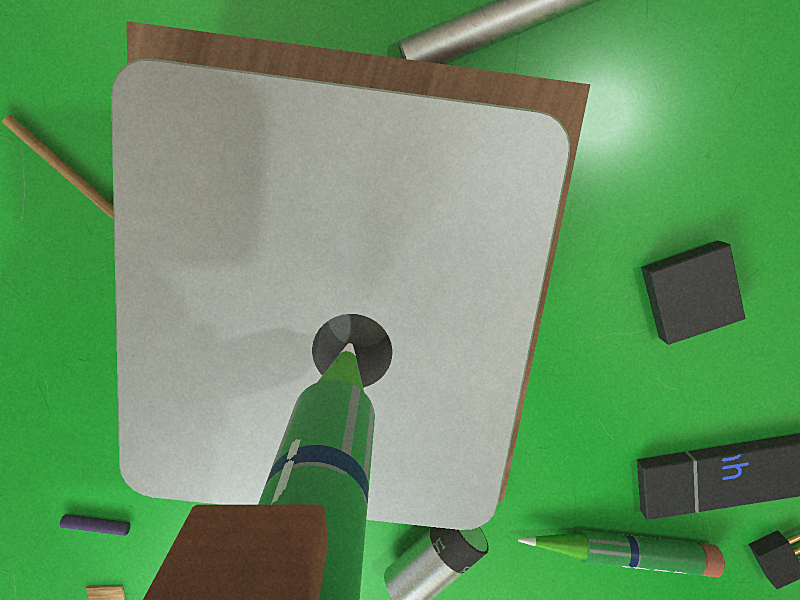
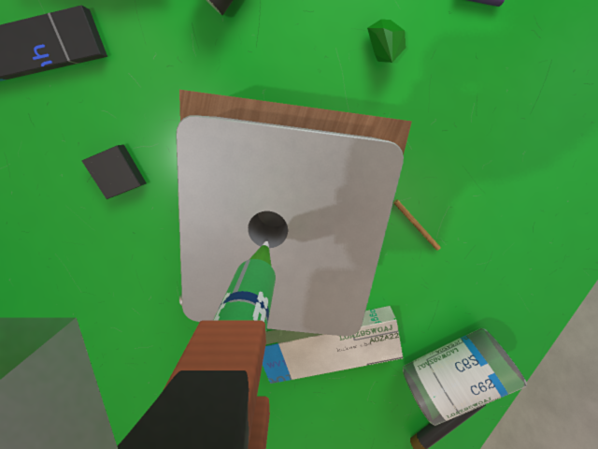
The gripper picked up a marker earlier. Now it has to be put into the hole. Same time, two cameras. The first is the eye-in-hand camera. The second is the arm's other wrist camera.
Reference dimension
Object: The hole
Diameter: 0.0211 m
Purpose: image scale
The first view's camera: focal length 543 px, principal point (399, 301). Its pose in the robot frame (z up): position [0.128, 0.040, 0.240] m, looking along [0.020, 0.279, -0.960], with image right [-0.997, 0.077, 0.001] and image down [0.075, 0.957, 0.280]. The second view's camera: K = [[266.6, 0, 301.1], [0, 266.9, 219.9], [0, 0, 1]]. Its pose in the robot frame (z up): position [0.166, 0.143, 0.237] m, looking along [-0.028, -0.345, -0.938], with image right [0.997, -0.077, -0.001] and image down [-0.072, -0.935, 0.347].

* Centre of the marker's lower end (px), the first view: (349, 346)
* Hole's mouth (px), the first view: (352, 352)
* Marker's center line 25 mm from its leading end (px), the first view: (339, 393)
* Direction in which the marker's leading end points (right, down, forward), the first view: [0.00, -0.31, 0.95]
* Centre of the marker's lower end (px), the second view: (266, 242)
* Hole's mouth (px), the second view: (267, 230)
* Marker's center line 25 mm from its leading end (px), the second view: (259, 265)
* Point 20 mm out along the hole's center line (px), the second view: (262, 246)
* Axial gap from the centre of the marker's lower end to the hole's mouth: 6.4 mm
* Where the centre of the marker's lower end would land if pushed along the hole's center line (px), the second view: (268, 237)
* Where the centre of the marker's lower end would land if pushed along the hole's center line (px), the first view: (352, 337)
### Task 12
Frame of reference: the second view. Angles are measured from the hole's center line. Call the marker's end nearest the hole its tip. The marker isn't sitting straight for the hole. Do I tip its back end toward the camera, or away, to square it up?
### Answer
Away
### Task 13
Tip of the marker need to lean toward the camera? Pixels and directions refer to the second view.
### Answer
Yes
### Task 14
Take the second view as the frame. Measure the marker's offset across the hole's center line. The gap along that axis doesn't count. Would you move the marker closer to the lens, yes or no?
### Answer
Yes
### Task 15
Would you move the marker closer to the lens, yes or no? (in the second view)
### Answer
Yes
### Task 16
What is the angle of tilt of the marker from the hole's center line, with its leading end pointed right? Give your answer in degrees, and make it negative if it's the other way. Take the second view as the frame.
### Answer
1
